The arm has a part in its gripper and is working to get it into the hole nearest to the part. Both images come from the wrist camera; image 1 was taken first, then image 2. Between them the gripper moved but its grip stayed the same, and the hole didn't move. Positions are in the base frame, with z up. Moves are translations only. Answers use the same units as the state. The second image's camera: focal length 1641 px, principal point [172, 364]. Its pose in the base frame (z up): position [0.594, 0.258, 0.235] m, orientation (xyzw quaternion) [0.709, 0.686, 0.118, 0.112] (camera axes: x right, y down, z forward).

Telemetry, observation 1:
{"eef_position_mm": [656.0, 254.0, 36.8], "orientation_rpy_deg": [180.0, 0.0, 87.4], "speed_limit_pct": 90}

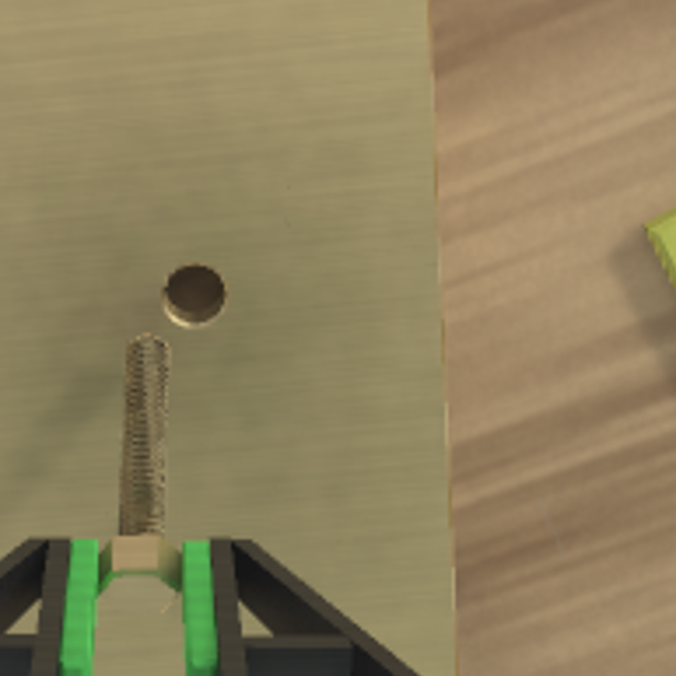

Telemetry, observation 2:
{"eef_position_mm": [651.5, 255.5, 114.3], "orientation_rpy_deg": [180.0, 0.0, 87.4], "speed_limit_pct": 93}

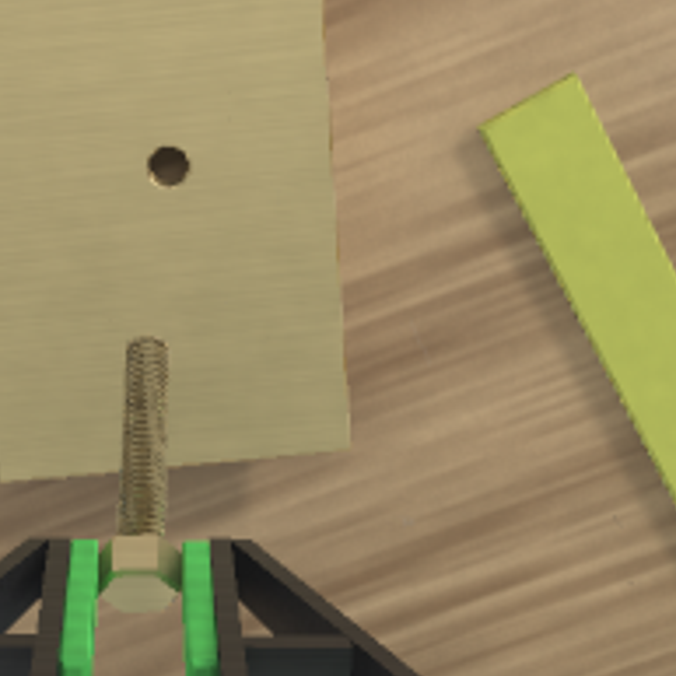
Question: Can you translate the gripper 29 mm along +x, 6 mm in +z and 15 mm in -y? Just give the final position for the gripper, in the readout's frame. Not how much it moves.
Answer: [680.5, 240.5, 120.3]
